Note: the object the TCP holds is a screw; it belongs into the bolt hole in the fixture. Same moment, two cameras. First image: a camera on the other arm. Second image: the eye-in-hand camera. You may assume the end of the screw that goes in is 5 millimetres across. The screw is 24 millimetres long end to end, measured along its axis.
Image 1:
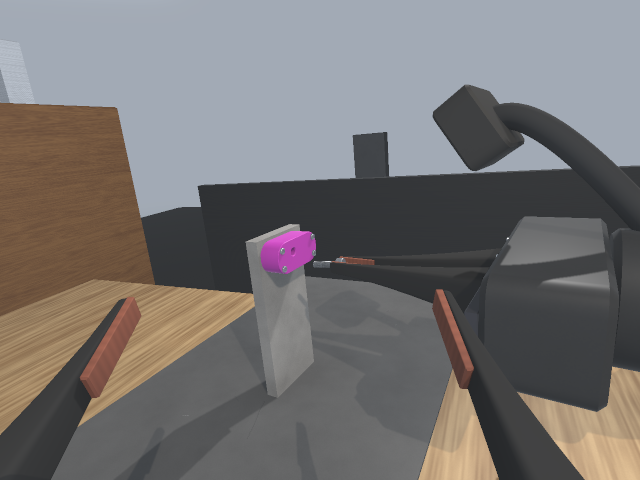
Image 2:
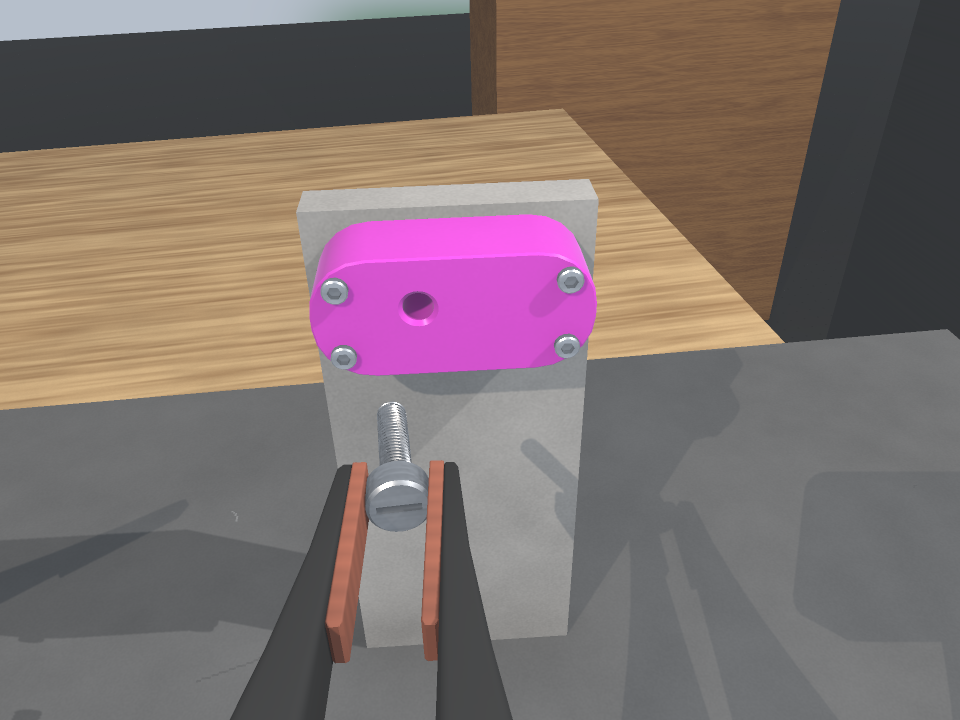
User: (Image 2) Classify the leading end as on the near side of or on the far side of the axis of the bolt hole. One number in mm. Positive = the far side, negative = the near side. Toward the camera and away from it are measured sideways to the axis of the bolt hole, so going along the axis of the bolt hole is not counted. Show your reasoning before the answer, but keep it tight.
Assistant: Image 2: leading end at (391, 413), bolt hole at (418, 309)
Image 1: leading end at (314, 264), bolt hole at (293, 251)
Let g be the gap along the axis, d the offset away from image 2's camera, and s the offset to the right in image 2
s ≈ -4.2 mm
In image 2 it looks 17.6 mm out along the axis: 0.51 g + 0.86 d + 0.02 s = 17.6
In image 1 it looks 16.7 mm out along the axis: 0.82 g + 0.14 d + 0.55 s = 16.7
Solving: g = 21.9 mm, d = 7.6 mm
Answer: 7.6
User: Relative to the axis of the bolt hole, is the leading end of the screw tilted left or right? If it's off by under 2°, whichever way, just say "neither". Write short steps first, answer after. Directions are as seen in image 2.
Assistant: Leading end at (391, 413)
20 mm back along its center line: (397, 488)
If it were straight, that would be at (387, 497)
The difference has a component of 10.1 px right
At about 6.82 px/mm, that's 10.1 / 6.82 = 1.5 mm
Its back end leans asin(1.5 / 20) = 4° that way, so its leading end points left
Answer: Left
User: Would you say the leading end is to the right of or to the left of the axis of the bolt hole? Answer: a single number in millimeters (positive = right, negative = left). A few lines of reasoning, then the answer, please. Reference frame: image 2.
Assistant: Leading end at (391, 413), bolt hole at (418, 309)
Gap along the axis ≈ 21.9 mm
Pushed straight in, it lands at (394, 342)
Its miss has a component of 22.5 px left
Scale that way ≈ 5.3 px/mm
Offset = 22.5 / 5.3 = 4.2 mm
Answer: -4.2
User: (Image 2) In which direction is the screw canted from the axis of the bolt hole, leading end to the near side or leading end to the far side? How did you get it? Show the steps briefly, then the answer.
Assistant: If it were straight, the screw would be seen about 38° from end-on
It's seen about 34° from end-on
Its back end leans 38 - 34 = 4° to the near side, so its leading end points to the far side
Answer: Far side
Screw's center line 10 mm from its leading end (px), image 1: (326, 264)
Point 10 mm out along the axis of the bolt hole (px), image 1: (304, 252)
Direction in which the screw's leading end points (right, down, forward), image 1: [-0.89, 0.03, 0.46]
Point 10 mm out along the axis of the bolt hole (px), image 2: (418, 337)
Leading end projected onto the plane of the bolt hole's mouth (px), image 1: (291, 262)
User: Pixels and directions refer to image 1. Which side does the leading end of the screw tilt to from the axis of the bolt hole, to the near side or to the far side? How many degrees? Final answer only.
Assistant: 3° to the near side
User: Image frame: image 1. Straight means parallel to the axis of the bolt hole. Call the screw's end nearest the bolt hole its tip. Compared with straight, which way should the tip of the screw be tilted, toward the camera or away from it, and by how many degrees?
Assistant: Away from the camera, 3°
